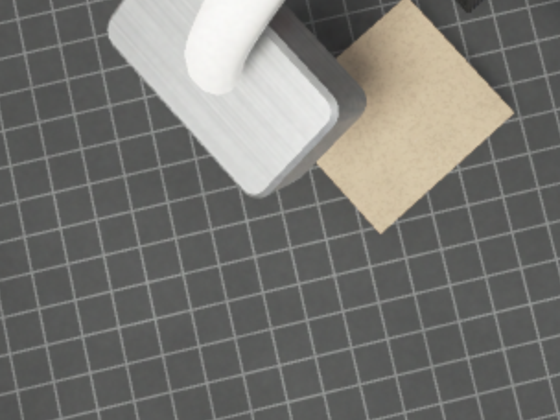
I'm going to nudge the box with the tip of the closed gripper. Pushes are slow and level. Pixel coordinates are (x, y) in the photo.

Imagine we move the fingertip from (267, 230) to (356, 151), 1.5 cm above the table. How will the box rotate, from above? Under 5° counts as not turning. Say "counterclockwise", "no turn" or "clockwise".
no turn
